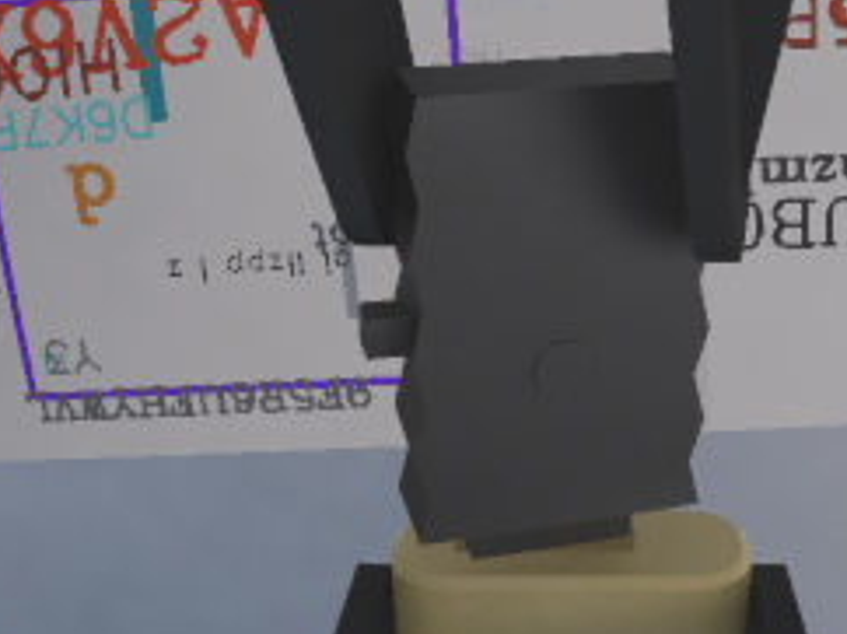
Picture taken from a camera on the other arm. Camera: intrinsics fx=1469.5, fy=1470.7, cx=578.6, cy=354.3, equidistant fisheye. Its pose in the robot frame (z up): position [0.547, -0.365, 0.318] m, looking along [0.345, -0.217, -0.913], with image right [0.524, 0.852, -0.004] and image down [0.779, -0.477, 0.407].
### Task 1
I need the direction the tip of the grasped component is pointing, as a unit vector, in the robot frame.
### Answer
[0.84, -0.54, -0.03]
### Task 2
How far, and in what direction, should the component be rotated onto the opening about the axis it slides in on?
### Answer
17 degrees clockwise
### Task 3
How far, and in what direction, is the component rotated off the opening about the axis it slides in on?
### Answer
17 degrees counterclockwise
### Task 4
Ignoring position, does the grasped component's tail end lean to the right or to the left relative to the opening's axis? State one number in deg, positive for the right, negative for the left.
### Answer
1
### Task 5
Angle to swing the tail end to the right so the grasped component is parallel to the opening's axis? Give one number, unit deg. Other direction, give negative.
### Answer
-1
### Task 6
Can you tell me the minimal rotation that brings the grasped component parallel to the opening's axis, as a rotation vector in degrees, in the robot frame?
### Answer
[-1, -2, 1]
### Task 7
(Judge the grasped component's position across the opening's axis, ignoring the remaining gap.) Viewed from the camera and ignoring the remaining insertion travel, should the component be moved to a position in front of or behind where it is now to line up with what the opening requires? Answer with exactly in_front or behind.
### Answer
behind
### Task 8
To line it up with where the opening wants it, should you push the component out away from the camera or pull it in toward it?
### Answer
Push out
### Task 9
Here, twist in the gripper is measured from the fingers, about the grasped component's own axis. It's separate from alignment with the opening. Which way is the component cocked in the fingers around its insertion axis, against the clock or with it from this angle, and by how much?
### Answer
Against the clock, 29°
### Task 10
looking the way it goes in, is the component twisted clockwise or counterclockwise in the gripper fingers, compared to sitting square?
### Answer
counterclockwise
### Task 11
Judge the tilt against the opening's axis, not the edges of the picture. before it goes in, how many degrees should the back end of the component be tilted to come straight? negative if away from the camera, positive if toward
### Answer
-3°
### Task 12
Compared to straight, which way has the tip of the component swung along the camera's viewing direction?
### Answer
Away from the camera
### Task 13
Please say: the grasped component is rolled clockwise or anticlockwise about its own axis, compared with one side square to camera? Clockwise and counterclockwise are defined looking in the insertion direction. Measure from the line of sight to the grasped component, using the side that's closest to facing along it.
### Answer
Anticlockwise
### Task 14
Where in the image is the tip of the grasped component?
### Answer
(547, 540)
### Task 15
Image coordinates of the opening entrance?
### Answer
(546, 540)
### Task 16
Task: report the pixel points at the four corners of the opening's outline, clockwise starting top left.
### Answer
(458, 528), (634, 528), (636, 552), (455, 551)
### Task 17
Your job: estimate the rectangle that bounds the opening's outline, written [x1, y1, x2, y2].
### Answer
[455, 528, 636, 552]
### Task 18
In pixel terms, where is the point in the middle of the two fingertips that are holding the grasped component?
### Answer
(557, 225)
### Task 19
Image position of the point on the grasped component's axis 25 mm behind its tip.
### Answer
(548, 354)
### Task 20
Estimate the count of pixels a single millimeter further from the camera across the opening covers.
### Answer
4.1
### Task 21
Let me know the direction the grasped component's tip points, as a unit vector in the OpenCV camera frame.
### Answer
[-0.02, 0.90, 0.44]
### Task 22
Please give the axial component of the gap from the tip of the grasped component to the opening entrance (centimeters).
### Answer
0.18
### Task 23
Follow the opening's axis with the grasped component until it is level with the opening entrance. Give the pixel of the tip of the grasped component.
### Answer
(547, 553)
